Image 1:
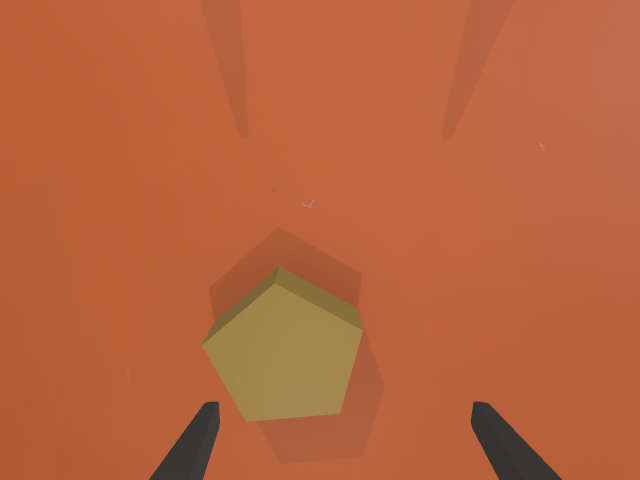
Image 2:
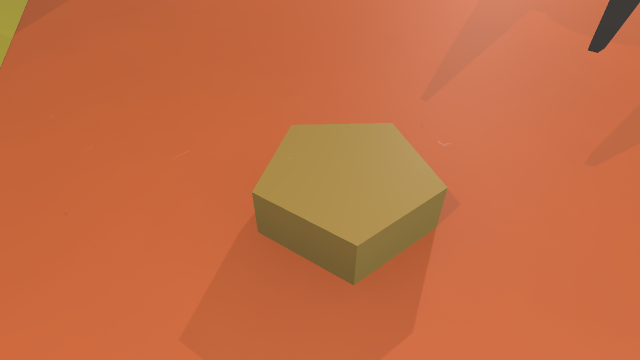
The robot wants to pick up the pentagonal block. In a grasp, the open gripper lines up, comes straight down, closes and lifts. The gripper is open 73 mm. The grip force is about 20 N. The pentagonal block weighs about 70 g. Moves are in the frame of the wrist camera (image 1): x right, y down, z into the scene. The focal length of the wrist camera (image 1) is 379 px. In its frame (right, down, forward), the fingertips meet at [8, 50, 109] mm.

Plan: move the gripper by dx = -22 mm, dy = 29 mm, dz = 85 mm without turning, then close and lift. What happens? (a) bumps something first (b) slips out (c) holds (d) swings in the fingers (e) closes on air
c
